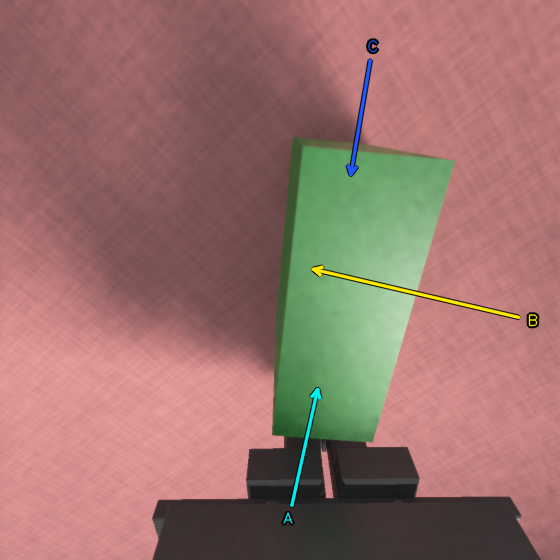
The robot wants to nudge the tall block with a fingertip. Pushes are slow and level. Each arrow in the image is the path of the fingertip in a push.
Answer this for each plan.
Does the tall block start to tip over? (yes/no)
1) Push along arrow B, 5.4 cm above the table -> yes
